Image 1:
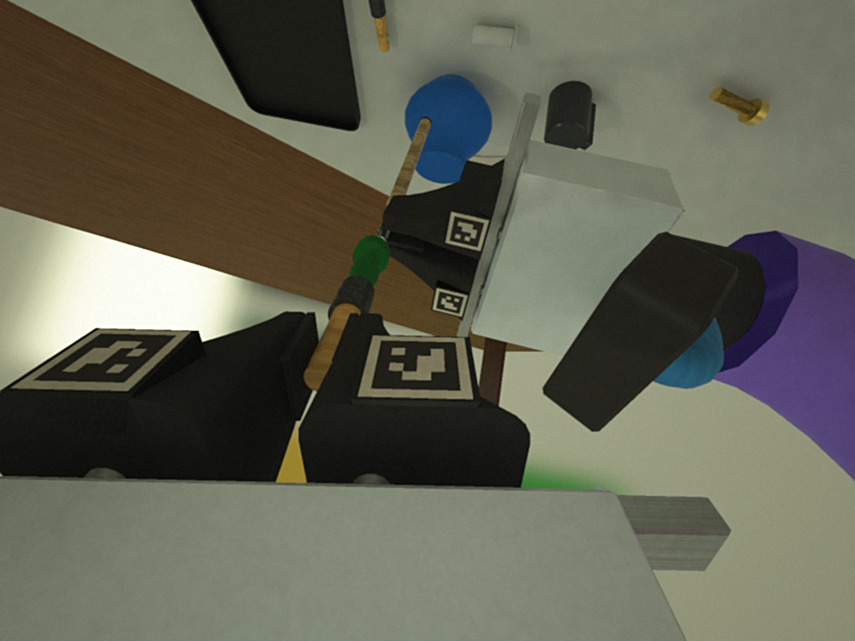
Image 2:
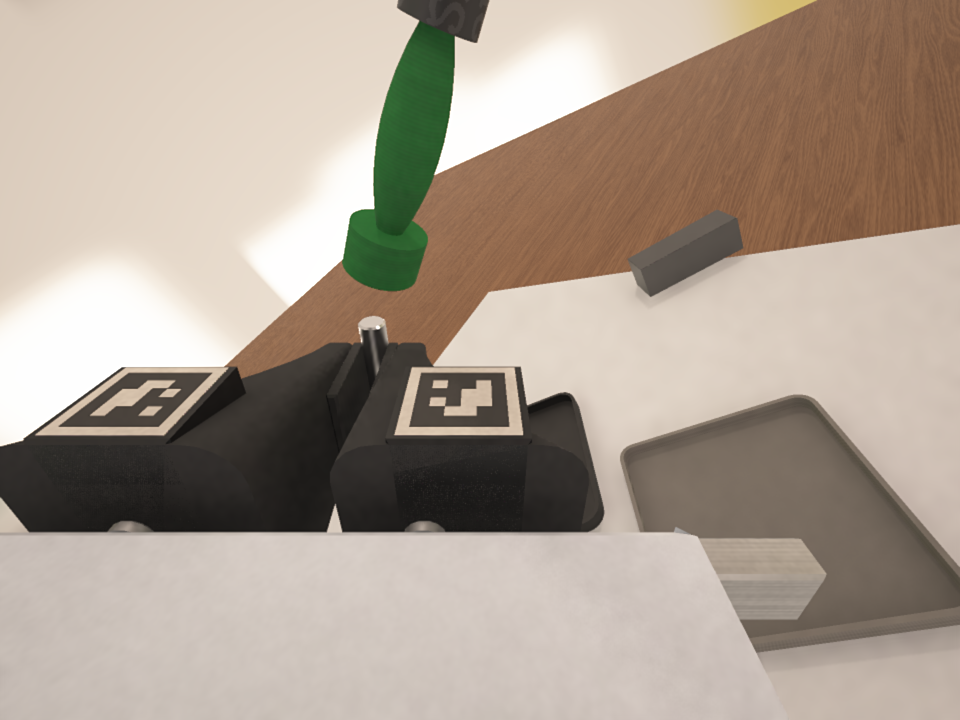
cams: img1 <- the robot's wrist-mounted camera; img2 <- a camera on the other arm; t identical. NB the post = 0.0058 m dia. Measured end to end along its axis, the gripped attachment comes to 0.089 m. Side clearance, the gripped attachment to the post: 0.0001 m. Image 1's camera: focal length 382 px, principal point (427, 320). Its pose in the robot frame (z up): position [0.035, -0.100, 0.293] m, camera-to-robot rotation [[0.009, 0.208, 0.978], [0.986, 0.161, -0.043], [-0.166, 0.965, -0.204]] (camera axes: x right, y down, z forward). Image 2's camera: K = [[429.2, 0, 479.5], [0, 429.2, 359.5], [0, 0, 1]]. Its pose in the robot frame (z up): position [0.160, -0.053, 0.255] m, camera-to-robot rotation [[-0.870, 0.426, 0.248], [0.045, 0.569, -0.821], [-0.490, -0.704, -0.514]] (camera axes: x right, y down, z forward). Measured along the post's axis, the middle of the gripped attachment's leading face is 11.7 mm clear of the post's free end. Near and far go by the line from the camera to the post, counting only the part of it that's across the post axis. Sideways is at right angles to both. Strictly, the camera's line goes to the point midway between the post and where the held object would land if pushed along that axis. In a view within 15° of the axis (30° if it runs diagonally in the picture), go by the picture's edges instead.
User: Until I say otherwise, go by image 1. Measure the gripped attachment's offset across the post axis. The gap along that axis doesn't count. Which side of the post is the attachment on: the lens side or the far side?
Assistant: the lens side
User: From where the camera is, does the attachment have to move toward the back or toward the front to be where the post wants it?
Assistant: back
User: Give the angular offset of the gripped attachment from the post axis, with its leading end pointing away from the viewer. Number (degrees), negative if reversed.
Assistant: 21
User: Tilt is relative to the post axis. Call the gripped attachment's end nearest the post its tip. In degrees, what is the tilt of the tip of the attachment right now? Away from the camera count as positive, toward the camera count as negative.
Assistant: +21°
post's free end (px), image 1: (380, 241)
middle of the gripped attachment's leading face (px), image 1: (373, 251)
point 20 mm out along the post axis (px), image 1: (369, 269)
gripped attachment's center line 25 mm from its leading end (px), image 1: (364, 273)
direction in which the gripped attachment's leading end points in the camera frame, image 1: [0.01, -0.49, 0.87]
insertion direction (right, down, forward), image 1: [0.15, -0.74, 0.66]
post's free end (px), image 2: (371, 321)
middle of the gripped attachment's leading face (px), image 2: (380, 270)
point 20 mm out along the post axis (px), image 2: (356, 229)
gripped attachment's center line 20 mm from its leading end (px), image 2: (403, 172)
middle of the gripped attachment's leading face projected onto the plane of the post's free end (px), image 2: (387, 320)
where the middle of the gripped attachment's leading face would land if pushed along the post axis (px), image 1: (379, 235)
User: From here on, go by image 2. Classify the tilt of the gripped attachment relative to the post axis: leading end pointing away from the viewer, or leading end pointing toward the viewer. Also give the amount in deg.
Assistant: 11° away
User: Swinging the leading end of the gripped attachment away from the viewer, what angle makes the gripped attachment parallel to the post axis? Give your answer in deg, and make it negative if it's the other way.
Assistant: -11
